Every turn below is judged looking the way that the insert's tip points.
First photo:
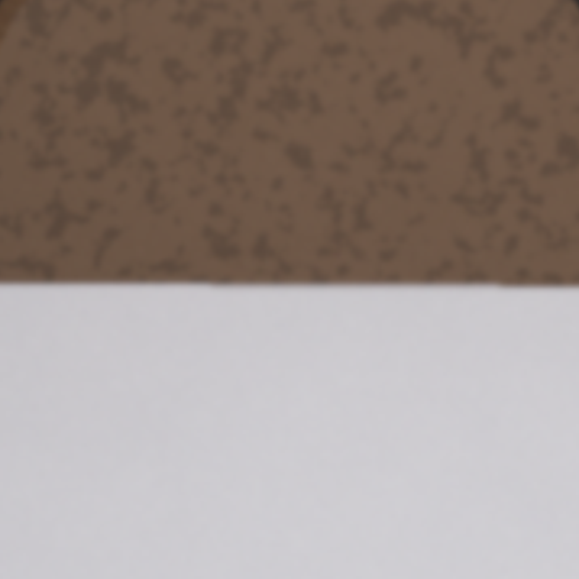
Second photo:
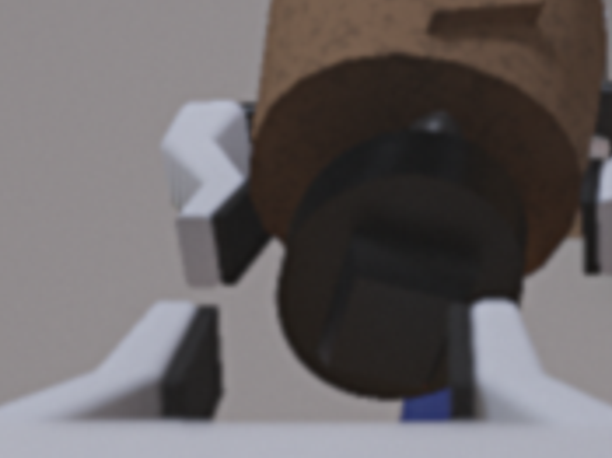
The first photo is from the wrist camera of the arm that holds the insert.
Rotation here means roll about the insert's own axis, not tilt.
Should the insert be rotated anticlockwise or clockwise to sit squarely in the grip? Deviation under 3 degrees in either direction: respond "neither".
clockwise
